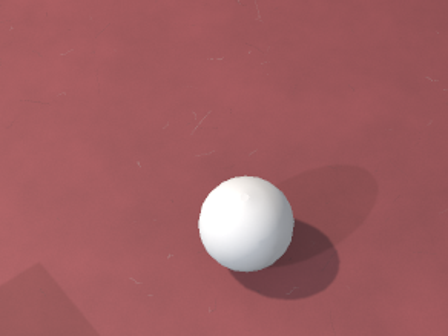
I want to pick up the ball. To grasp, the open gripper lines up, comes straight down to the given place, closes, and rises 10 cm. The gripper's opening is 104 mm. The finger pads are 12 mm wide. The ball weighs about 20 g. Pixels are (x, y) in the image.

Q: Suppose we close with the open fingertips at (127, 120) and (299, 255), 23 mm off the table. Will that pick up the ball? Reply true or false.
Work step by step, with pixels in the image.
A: Way in: clear.
The fingers overlap it by 17 mm from their tips.
Width at the pads: 38 mm
Once gripped, the pads press on it about 10° from head-on.
Weight: about 20 g
Center of mass: (246, 223), 2 mm horizontally from the middle of where it's gripped
The pads can hold that.
Answer: true
